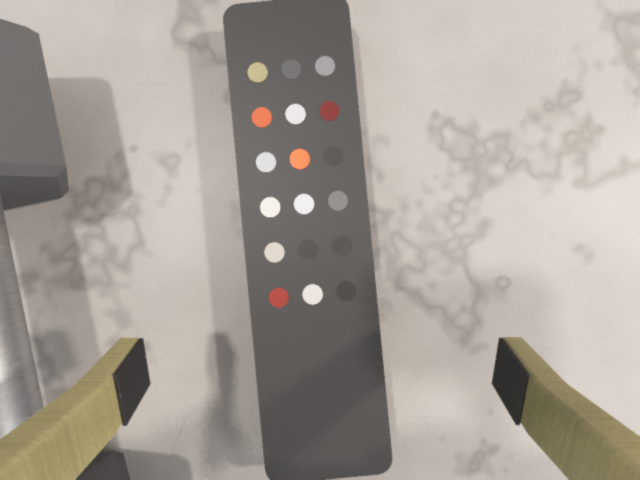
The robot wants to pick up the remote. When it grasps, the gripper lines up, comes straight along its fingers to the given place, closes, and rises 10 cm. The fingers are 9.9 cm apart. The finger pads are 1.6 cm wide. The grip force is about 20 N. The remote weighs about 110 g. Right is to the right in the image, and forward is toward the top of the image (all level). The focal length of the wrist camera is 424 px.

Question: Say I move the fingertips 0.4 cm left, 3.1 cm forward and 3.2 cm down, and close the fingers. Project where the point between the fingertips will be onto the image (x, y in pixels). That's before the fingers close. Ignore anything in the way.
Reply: (310, 250)

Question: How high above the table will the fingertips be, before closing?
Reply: 1.5 cm

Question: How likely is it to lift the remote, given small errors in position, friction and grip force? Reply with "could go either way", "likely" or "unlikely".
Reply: likely
